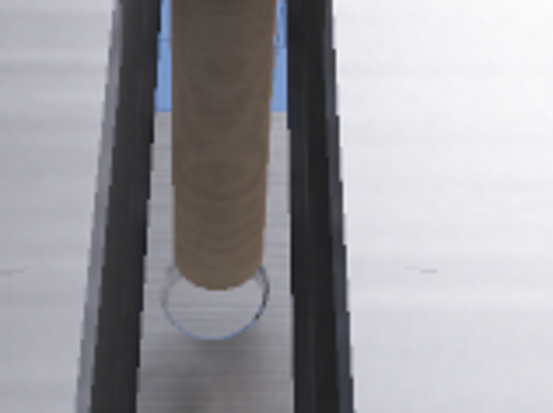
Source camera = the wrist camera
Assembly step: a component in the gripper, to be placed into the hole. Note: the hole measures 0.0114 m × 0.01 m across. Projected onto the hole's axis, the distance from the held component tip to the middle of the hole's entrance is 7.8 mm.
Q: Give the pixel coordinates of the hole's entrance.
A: [214, 289]
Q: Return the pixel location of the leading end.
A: [218, 250]
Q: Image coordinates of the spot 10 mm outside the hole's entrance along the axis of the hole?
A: [210, 231]
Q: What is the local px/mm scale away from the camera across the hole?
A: 8.8
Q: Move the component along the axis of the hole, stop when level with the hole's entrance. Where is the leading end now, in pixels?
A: [221, 294]
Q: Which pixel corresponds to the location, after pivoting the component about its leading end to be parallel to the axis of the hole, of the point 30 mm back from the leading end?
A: [205, 45]
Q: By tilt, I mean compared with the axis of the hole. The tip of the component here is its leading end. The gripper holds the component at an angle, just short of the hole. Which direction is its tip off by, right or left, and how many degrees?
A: Left, 3 degrees
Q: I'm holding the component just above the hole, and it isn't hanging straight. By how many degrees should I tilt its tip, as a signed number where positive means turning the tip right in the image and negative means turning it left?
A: 3°
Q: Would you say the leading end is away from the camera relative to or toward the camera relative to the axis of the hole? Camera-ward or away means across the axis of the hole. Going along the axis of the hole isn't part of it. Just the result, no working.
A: Toward
